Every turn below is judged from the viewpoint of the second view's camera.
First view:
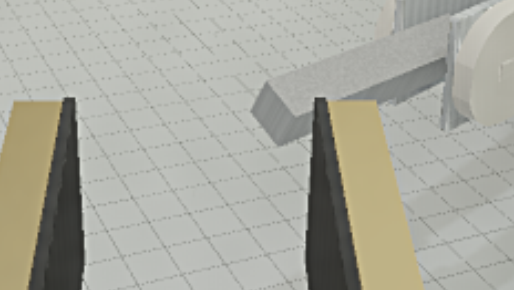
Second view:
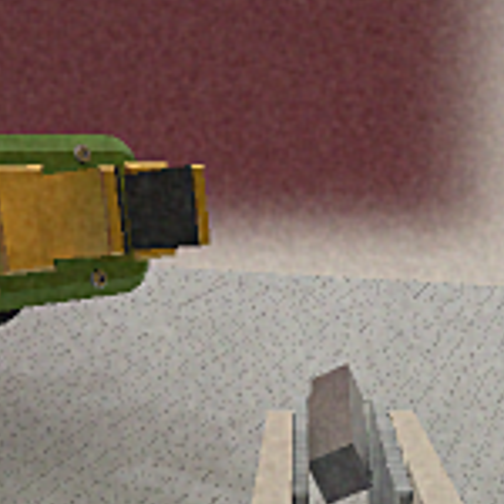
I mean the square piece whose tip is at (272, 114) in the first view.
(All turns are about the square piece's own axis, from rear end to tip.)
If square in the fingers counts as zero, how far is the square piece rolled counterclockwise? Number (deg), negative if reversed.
25
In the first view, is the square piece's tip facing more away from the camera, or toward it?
toward
